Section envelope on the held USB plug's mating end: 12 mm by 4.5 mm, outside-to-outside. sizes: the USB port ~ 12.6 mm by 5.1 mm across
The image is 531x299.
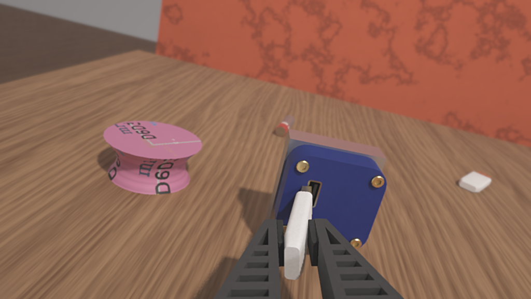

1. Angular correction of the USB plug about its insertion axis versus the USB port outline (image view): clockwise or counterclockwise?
clockwise
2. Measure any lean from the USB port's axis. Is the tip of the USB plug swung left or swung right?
It's swung right.
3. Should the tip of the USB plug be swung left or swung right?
It should be swung left.
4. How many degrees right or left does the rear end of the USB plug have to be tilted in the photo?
10.4° right.
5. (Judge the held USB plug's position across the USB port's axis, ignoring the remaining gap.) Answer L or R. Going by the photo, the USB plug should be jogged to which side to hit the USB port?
R
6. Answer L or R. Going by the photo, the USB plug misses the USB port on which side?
L
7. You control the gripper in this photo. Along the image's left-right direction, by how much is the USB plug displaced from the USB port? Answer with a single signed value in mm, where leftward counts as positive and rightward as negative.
+2.8 mm
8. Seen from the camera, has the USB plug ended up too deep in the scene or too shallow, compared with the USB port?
Too deep
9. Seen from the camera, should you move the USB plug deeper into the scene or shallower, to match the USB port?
Shallower
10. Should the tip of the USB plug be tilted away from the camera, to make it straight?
No
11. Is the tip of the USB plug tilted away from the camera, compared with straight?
Yes
